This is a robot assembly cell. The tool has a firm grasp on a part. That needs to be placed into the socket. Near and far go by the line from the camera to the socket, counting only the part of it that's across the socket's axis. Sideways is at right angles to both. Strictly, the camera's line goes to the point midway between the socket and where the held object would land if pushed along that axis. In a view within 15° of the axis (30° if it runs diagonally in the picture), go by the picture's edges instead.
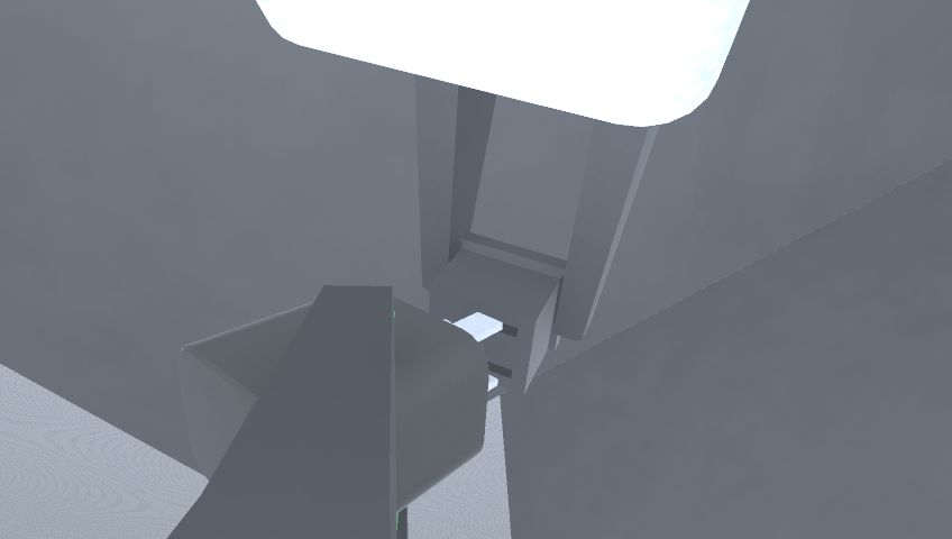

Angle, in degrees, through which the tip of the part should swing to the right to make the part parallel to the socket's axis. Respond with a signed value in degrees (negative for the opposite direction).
-20
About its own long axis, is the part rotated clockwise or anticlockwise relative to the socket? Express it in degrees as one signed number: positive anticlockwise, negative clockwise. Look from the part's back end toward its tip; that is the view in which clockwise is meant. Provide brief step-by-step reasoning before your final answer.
Across its tip, its midline runs from [468, 368] to [471, 308]
Matched to the socket, that would run from [464, 366] to [475, 310]
So it's rolled about 8° anticlockwise
Answer: 8
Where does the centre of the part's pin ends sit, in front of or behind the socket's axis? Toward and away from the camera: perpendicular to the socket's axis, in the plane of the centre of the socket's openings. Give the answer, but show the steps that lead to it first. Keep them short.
Tip at [469, 339], socket at [477, 341]
Gap along the axis ≈ 8.7 mm
Pushed straight in, it lands at [486, 314]
Its miss has a component of 26.7 px toward the viewer
Scale that way ≈ 3.18 px/mm
Offset = 26.7 / 3.18 = 8.4 mm
Answer: in front
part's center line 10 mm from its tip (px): [435, 356]
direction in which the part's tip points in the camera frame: [0.66, -0.26, 0.70]
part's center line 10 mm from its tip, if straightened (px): [448, 370]
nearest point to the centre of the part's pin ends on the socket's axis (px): [461, 365]
